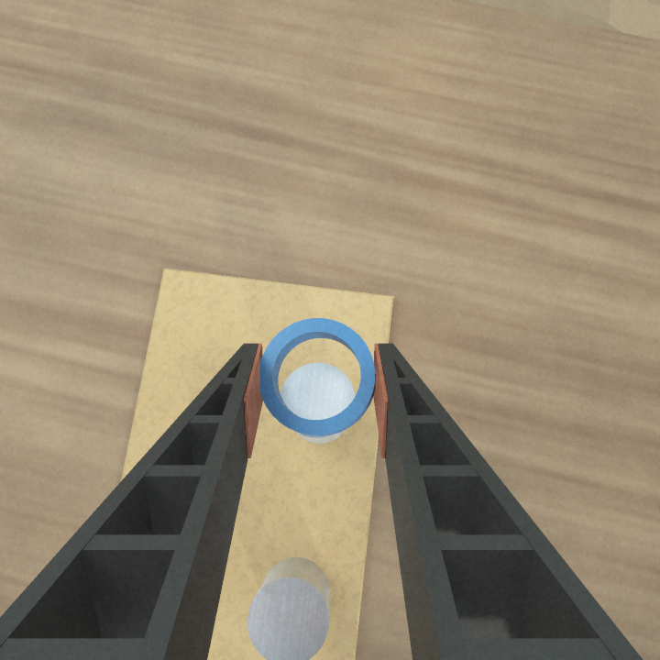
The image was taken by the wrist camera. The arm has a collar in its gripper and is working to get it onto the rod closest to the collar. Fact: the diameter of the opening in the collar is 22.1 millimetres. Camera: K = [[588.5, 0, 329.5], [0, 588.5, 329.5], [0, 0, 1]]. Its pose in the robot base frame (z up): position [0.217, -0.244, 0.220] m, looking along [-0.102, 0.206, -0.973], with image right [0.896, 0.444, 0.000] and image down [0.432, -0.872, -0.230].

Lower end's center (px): [319, 379]
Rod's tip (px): [317, 399]
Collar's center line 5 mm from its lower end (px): [317, 376]
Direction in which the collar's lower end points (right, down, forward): [0.10, 0.22, 0.97]
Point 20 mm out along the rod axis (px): [315, 390]

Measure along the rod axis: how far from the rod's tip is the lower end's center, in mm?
Unclear from nearly end-on: probably 5 to 22 mm. A look from the side would settle it.
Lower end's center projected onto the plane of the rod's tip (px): [320, 385]

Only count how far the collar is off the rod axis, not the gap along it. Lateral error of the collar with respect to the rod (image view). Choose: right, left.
Right

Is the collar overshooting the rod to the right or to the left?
right

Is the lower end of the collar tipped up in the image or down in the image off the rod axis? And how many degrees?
0°

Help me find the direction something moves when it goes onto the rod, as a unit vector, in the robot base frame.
[0.00, 0.00, -1.00]

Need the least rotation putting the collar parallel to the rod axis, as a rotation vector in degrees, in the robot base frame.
[-3, 5, 0]

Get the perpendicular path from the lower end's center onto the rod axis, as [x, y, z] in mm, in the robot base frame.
[1.1, -4.1, 0.0]

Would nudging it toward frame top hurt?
Yes

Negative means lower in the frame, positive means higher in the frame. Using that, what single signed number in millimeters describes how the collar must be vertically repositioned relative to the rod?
-4.1 mm

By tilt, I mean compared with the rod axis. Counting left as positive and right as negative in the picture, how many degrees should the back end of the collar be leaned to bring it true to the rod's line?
-6°

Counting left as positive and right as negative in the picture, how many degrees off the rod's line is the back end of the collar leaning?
6°
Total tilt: 6°
